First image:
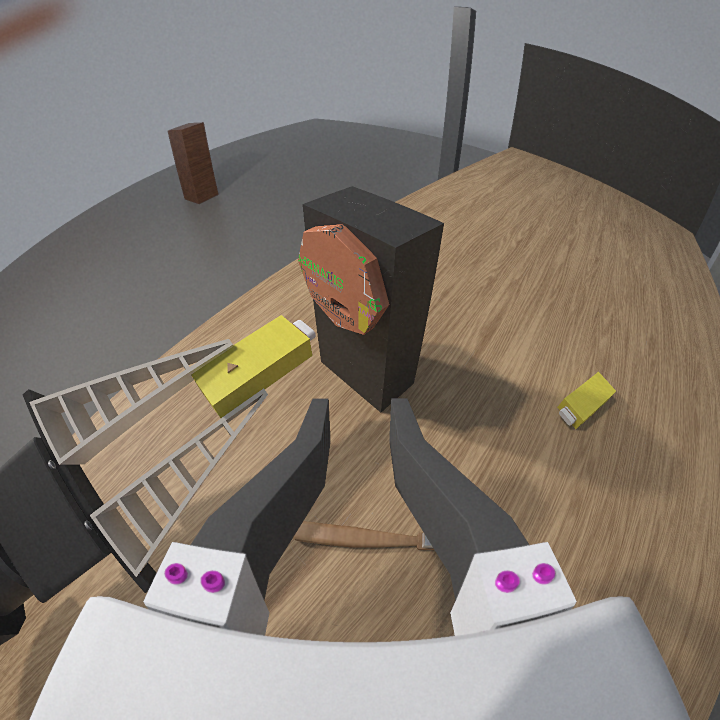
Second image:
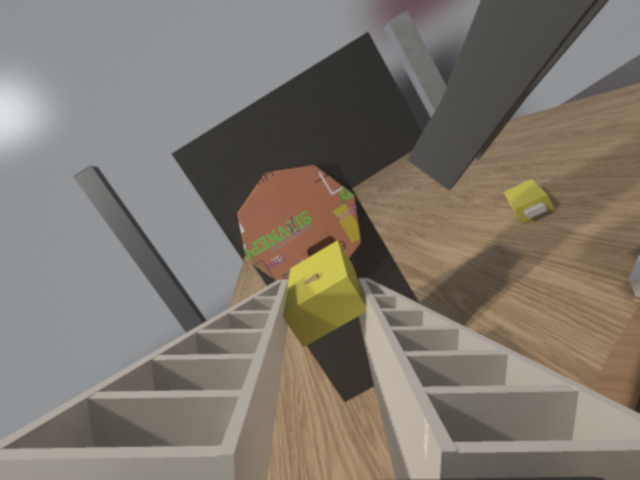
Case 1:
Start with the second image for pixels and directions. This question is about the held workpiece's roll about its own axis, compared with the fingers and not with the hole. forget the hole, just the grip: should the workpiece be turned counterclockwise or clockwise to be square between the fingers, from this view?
clockwise

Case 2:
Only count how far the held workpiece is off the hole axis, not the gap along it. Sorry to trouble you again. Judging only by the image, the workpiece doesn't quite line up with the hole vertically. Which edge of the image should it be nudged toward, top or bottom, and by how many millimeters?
Top, 2.7 mm

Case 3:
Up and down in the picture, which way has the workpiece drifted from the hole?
Down

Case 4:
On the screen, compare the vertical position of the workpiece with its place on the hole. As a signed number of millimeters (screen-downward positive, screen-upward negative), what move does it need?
-2.7 mm
